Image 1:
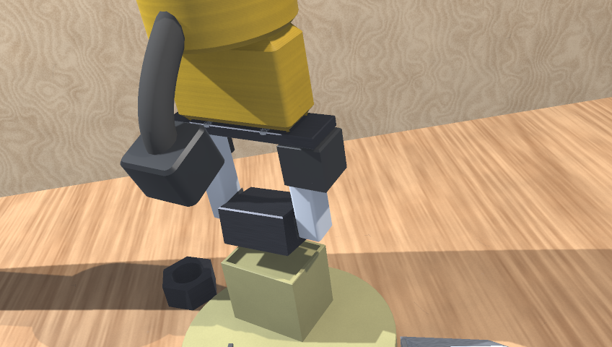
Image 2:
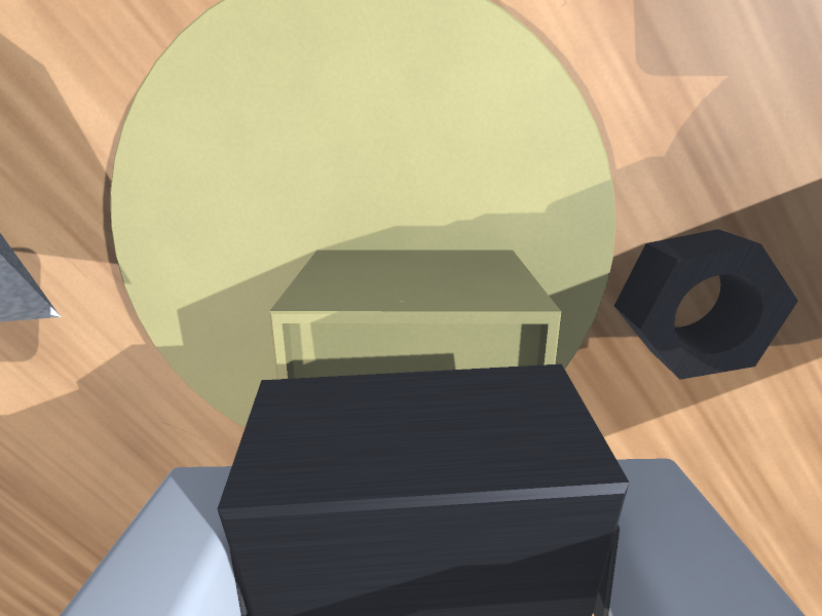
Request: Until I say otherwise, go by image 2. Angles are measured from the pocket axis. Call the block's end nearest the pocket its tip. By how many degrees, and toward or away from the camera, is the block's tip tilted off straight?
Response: 8 degrees, toward the camera.
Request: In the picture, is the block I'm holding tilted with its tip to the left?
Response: Yes
